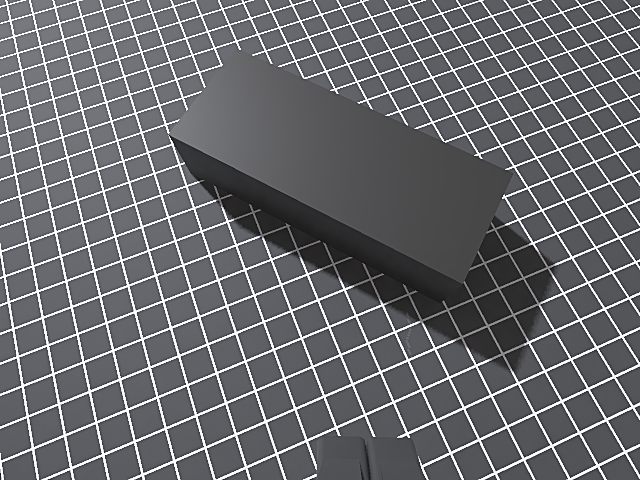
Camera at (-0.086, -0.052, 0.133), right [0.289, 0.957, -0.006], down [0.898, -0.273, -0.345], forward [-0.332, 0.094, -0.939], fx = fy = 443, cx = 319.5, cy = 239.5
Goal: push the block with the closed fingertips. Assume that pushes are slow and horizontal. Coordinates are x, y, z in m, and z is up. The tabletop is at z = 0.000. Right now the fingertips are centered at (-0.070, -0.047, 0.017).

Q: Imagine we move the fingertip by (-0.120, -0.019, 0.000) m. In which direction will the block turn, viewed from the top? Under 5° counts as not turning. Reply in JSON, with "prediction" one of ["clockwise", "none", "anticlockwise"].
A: {"prediction": "clockwise"}
